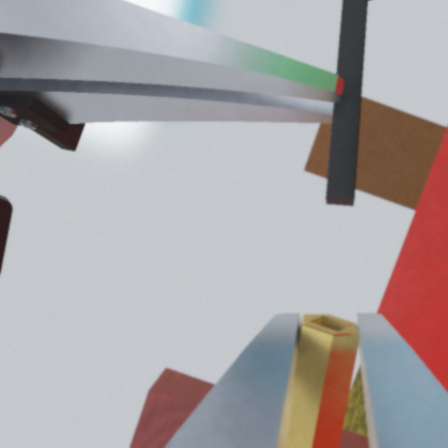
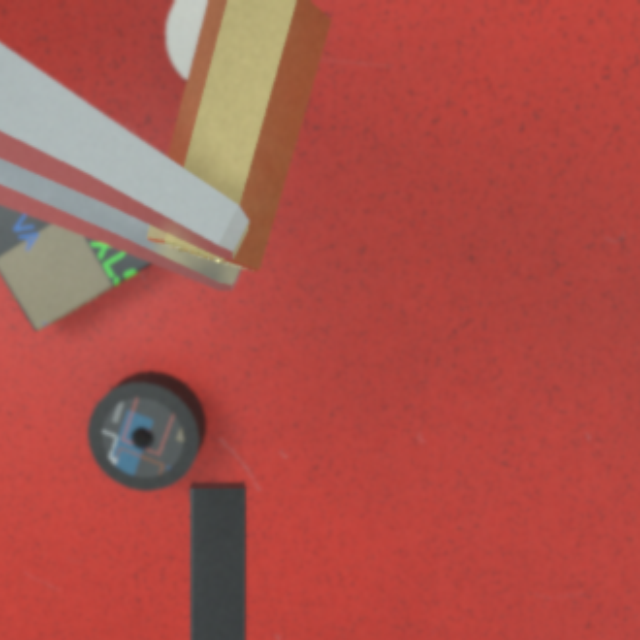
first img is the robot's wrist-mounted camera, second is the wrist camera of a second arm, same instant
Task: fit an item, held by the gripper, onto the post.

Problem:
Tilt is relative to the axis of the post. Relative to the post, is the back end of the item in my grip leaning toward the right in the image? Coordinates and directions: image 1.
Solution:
No
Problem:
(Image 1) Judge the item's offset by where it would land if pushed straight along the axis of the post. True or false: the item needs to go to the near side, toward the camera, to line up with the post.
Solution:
False
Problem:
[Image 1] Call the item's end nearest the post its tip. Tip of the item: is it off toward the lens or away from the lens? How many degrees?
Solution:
Toward the lens, 16.1°
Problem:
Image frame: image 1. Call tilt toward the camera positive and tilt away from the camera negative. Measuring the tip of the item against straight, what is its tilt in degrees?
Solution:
+16.1°
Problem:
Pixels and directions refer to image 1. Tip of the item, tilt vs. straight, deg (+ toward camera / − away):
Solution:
16.1°
